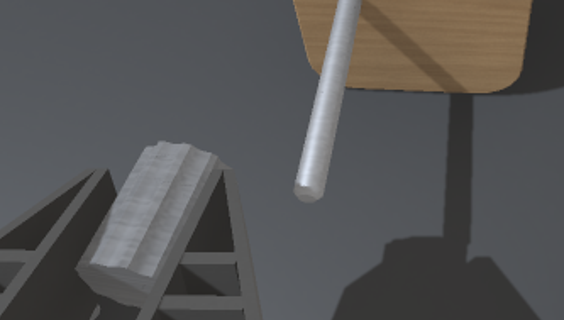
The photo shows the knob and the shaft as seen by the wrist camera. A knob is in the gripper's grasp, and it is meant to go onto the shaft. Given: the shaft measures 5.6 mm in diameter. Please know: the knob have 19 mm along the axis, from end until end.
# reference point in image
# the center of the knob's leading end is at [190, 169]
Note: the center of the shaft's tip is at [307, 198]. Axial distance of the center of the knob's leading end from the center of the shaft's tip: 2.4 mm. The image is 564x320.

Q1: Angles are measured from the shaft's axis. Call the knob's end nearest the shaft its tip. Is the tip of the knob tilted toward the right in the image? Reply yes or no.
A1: yes
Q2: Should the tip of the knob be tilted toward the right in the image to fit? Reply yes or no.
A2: no
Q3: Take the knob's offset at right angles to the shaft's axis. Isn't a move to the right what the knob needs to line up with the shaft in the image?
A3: Yes
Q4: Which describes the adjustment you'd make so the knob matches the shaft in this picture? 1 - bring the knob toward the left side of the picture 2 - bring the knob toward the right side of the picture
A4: 2
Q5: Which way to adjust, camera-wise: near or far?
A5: Far.
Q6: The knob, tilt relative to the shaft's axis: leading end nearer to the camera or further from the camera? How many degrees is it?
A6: 1° further
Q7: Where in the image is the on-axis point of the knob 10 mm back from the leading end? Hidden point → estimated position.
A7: [161, 227]
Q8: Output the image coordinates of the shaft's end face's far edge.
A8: [305, 202]
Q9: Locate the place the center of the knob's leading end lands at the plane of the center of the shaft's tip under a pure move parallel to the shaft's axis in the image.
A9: [195, 155]
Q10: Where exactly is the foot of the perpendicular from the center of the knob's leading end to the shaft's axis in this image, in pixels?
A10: [304, 211]
